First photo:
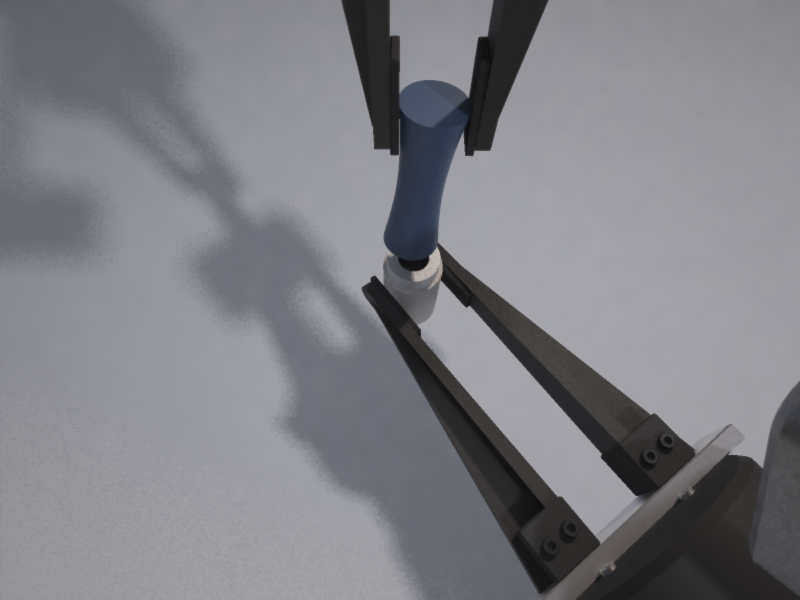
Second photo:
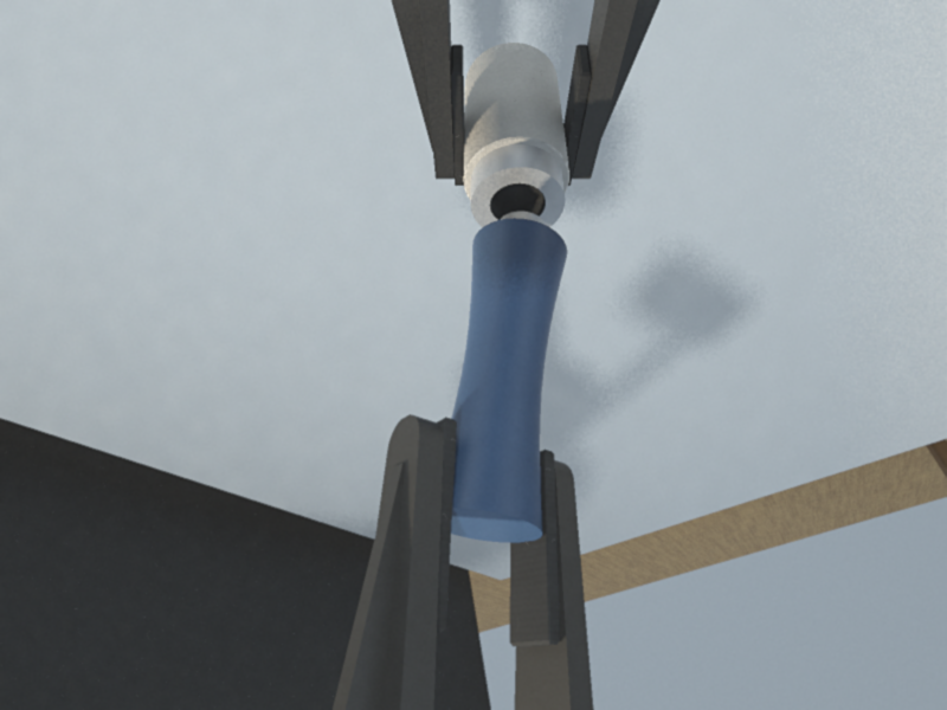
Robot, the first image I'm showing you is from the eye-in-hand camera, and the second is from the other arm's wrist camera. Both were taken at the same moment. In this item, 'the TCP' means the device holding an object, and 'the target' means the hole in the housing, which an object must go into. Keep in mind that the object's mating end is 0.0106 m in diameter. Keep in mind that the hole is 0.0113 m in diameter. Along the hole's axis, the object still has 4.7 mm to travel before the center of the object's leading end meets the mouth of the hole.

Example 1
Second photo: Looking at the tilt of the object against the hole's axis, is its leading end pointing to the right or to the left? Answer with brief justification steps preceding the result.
Leading end at [522, 228]
50 mm back along its center line: [491, 457]
If it were straight, that would be at [536, 452]
The difference has a component of 45.8 px to the left
At about 6.09 px/mm, that's 45.8 / 6.09 = 7.5 mm
Its tail end leans asin(7.5 / 50) = 9° that way, so its leading end points to the right
So: right
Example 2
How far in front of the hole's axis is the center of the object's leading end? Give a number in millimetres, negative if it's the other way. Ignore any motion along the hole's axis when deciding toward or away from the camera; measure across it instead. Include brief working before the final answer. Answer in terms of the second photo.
The second photo: leading end at [522, 228], hole at [517, 204]
The first photo: leading end at [408, 248], hole at [413, 257]
Let g be the gap along the axis, d the offset away from the second photo's camera, and s the offset to the right in the second photo
s ≈ 0.7 mm
In the second photo it looks 4.8 mm out along the axis: 0.69 g + 0.73 d = 4.8
In the first photo it looks -2.1 mm across the axis (right is positive): -0.74 d - 0.67 s = -2.1
Solving: g = 4.6 mm, d = 2.2 mm
So: -2.2
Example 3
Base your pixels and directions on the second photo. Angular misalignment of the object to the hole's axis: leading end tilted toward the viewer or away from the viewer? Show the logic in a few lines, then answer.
If it were straight, the object would be seen about 45° from end-on
It's seen about 49° from end-on
Its tail end leans 49 - 45 = 4° away from the viewer, so its leading end points toward the viewer
So: toward
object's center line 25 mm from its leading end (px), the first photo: [417, 200]
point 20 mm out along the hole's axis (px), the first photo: [416, 228]
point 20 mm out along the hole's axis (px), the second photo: [521, 279]
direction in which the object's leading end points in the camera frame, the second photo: [0.14, -0.86, 0.48]
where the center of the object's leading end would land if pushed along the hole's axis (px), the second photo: [521, 212]
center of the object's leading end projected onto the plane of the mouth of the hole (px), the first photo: [408, 254]
